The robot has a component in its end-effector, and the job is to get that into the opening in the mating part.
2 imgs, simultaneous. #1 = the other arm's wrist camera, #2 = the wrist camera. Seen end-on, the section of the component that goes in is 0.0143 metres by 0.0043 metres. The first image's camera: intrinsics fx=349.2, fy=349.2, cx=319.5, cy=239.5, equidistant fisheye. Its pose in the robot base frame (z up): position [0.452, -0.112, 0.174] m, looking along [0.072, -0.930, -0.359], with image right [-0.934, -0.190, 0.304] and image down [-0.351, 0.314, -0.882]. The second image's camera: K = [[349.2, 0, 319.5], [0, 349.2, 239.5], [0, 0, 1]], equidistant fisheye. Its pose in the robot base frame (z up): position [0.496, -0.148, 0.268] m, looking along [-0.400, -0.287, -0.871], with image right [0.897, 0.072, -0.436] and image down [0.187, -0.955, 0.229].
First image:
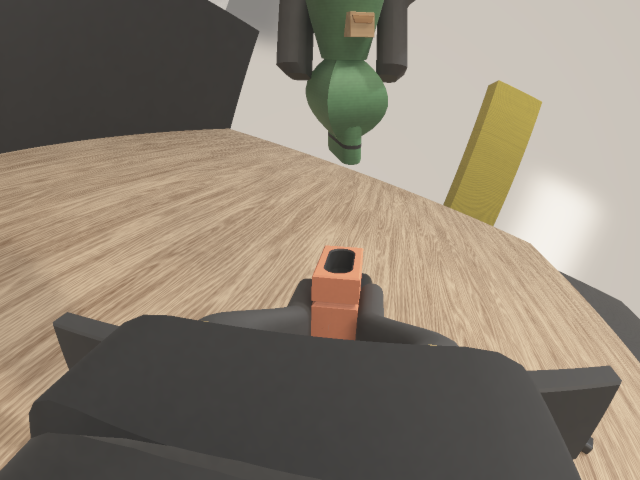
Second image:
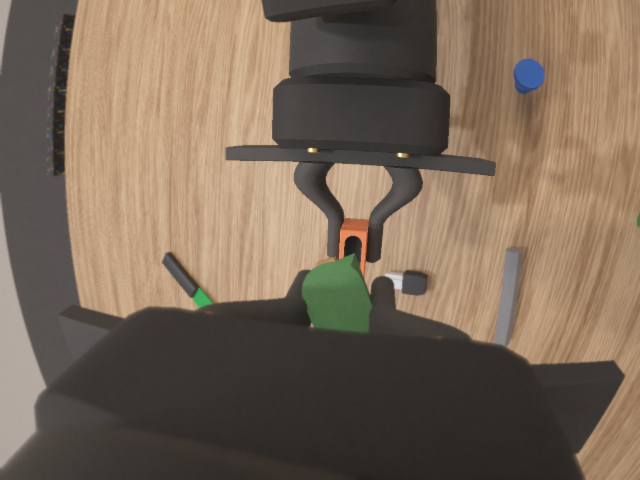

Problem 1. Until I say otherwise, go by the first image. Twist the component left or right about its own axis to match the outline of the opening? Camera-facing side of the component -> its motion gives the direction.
Left
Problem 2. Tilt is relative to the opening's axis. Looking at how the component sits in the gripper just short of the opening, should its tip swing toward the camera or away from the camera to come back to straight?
Its tip should swing 14.3° toward the camera.
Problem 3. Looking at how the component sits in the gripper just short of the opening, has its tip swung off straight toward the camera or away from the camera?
Its tip has swung 14.3° away from the camera.
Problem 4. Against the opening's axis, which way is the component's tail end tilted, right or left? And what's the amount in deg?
Left, 1.4°
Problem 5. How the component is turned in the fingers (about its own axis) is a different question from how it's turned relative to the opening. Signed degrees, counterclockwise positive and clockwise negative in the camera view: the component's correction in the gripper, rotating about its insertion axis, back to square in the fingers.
-24.9°
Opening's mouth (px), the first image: (340, 260)
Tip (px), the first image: (343, 155)
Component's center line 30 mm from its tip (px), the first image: (343, 27)
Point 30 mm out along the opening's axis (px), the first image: (345, 140)
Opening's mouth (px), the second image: (352, 255)
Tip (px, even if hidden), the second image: (347, 281)
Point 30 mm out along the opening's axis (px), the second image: (345, 284)
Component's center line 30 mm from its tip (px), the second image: (340, 298)
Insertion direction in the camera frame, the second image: [0.16, -0.27, 0.95]
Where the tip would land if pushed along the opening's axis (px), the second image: (353, 257)
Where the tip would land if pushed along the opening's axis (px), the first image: (339, 259)
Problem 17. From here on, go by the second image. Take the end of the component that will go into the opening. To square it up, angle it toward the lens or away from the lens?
Toward the lens
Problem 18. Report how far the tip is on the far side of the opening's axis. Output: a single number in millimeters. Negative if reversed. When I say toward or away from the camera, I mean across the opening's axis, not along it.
0.6
